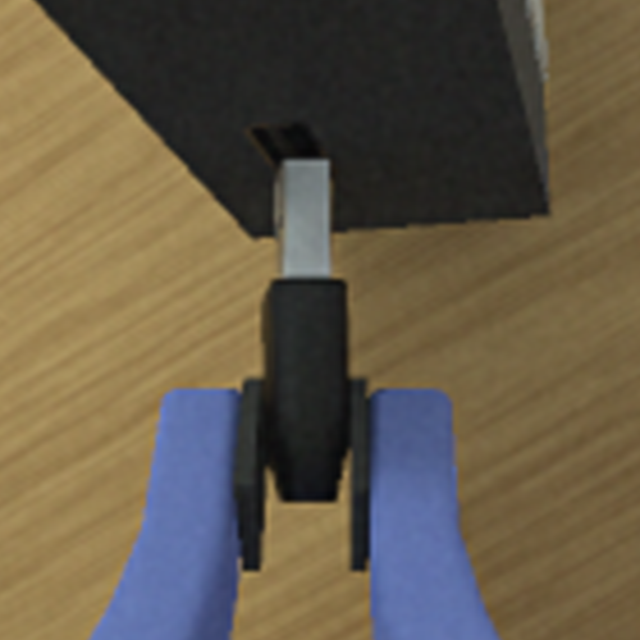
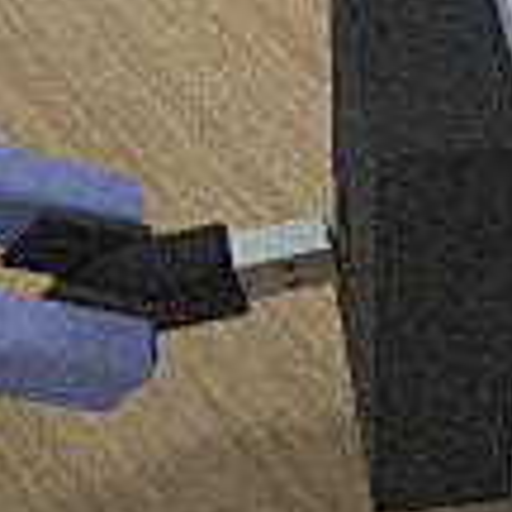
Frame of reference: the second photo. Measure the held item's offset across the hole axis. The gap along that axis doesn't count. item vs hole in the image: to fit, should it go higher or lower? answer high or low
high

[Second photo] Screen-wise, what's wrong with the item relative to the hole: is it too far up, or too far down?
It's too far down on the screen.

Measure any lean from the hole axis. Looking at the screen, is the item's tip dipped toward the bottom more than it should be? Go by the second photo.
No

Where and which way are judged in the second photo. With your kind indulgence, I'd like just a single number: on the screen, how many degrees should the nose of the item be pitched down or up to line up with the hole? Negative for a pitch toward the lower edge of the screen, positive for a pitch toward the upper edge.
-5.8°

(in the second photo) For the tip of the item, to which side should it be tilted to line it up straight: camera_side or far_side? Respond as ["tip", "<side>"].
["tip", "far_side"]

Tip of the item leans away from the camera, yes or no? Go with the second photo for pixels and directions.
No
